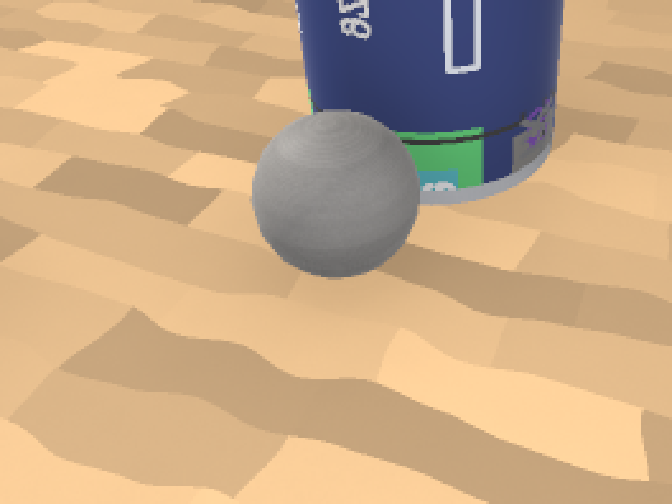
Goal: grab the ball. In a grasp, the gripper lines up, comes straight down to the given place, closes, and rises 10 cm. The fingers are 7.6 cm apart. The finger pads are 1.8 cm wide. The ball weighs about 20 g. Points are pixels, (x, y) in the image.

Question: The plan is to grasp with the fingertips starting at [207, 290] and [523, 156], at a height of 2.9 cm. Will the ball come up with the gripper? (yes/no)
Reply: no
